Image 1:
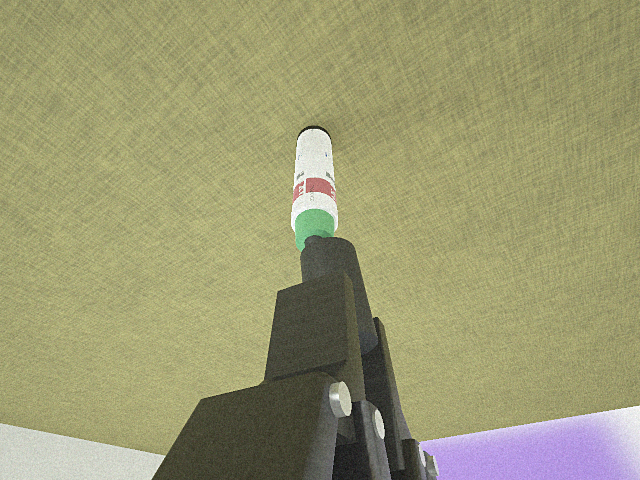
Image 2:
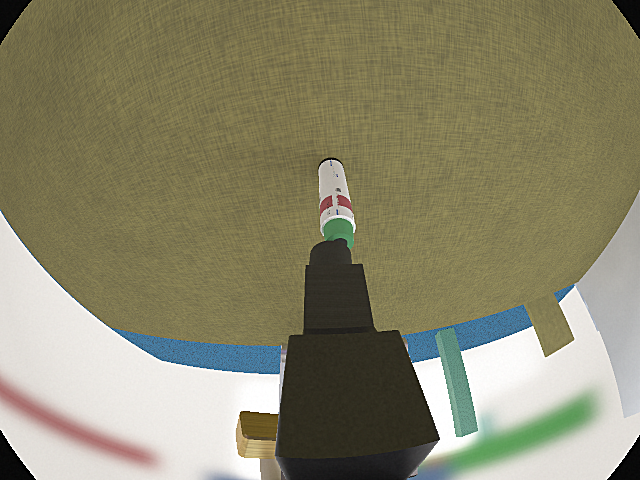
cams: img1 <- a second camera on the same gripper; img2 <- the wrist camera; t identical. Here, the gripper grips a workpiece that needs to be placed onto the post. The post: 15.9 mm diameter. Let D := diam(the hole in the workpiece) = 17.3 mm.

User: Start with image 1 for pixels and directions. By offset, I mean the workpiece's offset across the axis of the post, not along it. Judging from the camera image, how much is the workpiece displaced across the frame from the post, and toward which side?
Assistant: 4.6 mm toward the right

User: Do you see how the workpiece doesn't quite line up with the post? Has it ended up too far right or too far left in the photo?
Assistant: It's ended up too far right.
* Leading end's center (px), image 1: [327, 255]
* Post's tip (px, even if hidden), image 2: [340, 254]
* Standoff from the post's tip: 1.2 mm
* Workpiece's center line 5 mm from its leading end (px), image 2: [330, 263]

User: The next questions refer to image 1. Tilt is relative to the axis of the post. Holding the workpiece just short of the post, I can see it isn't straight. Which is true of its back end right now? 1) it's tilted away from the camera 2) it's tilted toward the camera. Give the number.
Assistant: 1

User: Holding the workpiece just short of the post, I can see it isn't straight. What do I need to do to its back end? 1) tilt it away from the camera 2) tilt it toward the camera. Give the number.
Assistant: 2
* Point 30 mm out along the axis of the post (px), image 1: [315, 334]
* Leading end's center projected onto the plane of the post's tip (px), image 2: [330, 253]
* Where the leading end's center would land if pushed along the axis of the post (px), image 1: [327, 252]

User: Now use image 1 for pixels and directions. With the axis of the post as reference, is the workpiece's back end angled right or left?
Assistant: Right
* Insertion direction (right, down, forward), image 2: [-0.02, -0.70, 0.71]
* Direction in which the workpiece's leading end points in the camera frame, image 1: [-0.11, -0.74, 0.66]
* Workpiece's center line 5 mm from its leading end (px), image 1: [329, 266]
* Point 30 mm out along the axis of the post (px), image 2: [346, 310]

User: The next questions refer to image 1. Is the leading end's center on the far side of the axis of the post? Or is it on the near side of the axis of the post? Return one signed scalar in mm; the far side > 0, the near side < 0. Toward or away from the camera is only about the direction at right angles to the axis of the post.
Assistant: -1.9
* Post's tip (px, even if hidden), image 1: [314, 256]
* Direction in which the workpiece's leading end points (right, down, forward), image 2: [0.03, -0.63, 0.78]
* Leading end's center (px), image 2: [330, 255]
